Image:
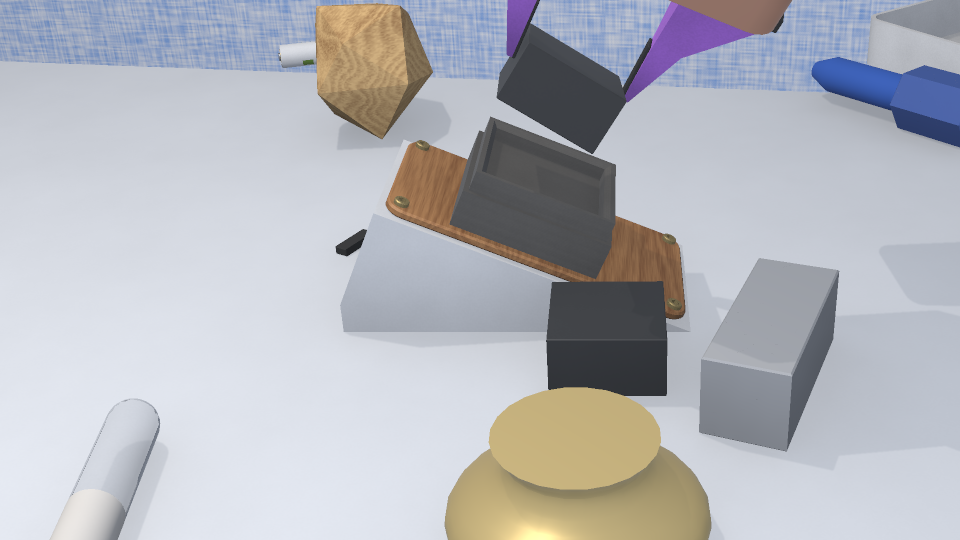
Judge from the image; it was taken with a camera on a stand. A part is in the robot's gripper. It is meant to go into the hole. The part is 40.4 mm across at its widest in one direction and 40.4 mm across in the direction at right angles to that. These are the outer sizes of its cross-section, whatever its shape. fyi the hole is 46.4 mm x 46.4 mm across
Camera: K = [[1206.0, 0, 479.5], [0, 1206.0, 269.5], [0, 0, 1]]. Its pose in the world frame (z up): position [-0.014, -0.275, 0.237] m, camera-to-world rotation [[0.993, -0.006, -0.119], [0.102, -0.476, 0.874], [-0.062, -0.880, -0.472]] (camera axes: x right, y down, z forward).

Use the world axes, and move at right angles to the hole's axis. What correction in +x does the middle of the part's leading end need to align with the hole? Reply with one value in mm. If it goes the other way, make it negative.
+9

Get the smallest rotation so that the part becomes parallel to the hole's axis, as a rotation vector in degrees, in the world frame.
[7, -10, -3]

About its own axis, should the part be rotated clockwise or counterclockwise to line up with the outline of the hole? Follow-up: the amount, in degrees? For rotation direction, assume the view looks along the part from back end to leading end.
0 degrees

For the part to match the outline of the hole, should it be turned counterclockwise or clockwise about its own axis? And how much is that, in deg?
0 degrees

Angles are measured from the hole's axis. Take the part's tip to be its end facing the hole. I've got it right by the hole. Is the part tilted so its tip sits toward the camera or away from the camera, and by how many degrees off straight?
Tip toward the camera, 9°

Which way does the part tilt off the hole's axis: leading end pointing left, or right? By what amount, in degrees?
9 degrees left

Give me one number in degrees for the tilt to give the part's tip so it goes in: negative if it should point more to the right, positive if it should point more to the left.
-9°

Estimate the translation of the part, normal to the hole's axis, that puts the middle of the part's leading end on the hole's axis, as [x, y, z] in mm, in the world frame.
[9.4, 0.4, -4.1]

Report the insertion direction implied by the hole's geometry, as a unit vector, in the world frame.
[-0.40, 0.00, -0.92]

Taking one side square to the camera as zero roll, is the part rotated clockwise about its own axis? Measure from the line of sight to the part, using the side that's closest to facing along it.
no
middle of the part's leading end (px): (544, 113)
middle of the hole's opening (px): (549, 167)
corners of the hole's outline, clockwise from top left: (498, 123), (606, 165), (605, 215), (487, 170)
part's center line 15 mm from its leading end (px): (565, 78)
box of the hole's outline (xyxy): [487, 123, 606, 215]
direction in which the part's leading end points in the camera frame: [-0.50, 0.80, 0.33]
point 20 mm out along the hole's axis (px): (569, 122)
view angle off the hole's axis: 67 degrees
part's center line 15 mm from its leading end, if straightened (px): (559, 77)
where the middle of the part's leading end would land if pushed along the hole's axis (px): (524, 158)
